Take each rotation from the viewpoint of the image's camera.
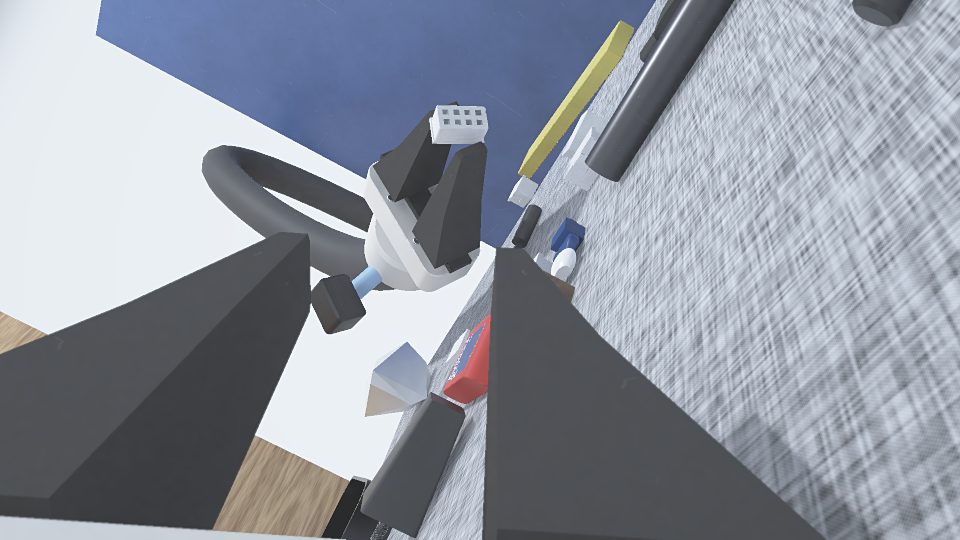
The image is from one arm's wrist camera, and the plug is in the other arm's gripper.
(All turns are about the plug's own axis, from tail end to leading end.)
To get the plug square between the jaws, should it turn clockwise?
no
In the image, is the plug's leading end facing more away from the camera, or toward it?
toward
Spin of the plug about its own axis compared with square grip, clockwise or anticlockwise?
clockwise
